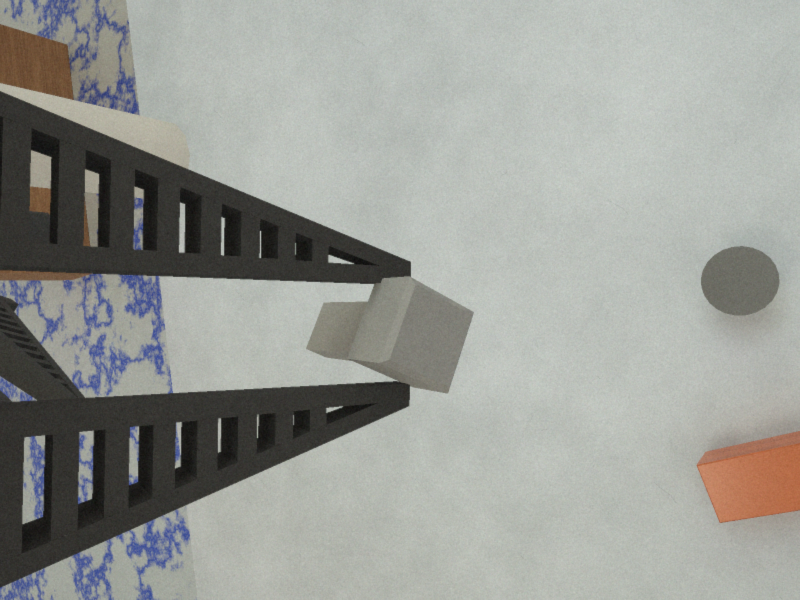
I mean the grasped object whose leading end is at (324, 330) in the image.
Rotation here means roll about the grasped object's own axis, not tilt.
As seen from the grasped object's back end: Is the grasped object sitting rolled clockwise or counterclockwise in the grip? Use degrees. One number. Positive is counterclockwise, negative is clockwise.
-22
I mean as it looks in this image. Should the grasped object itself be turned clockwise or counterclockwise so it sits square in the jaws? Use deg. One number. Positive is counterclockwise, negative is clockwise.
22
